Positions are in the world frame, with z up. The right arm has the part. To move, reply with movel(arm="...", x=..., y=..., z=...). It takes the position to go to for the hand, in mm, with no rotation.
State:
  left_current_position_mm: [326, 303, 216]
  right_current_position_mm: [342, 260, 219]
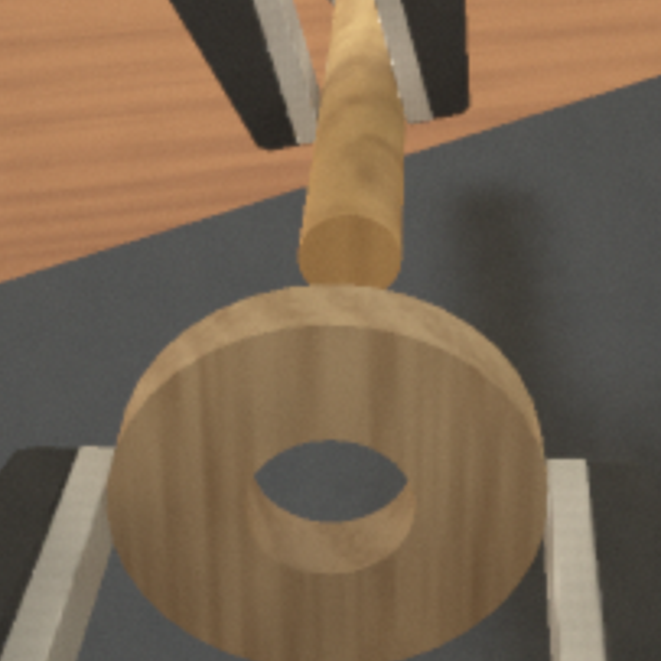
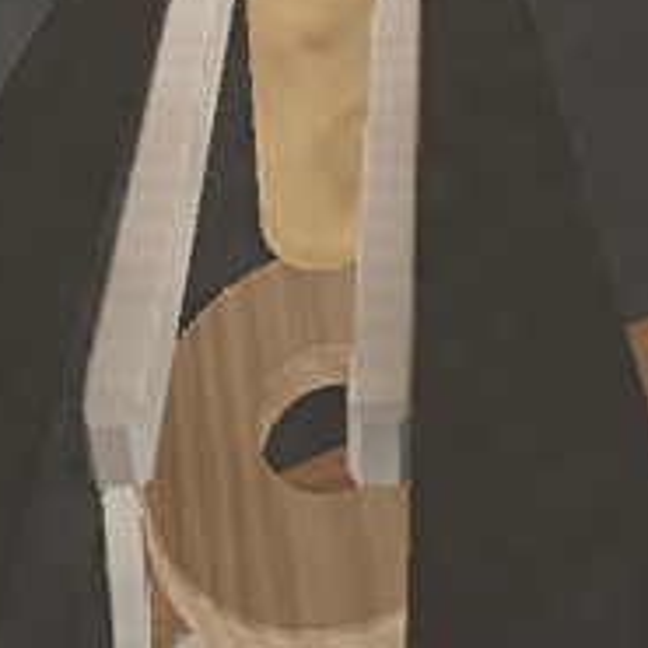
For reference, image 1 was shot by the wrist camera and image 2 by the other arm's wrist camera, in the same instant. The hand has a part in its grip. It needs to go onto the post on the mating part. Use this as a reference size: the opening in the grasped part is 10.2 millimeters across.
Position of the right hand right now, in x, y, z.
[342, 260, 219]
